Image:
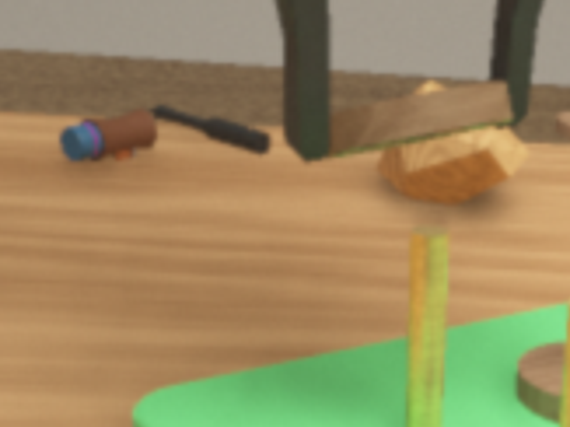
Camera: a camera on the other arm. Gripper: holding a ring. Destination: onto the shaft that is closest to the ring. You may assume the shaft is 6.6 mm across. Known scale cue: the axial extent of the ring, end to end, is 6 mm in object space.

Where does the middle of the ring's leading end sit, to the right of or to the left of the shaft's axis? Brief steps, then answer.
Leading end at [416, 140], shaft at [429, 230]
Gap along the axis ≈ 15.5 mm
Pushed straight on, it lands at [414, 233]
Its miss has a component of 15.8 px left
Scale that way ≈ 5.99 px/mm
Offset = 15.8 / 5.99 = 2.6 mm
So: Left
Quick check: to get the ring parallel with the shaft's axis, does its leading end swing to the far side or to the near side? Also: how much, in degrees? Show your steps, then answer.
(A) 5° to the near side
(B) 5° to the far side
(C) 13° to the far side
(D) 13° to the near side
If it were straight, the ring would be seen about 79° from end-on
It's seen about 92° from end-on
Its back end leans 92 - 79 = 13° to the far side, so its leading end points to the near side
So: C
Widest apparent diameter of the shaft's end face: 39 px
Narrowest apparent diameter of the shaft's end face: 11 px
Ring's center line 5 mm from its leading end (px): [410, 109]
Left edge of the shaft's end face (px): [410, 230]
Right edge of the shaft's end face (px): [449, 231]
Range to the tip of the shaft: 18.0 cm
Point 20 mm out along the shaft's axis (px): [433, 111]
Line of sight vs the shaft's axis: 74°
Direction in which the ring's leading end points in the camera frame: [0.20, 0.97, 0.13]
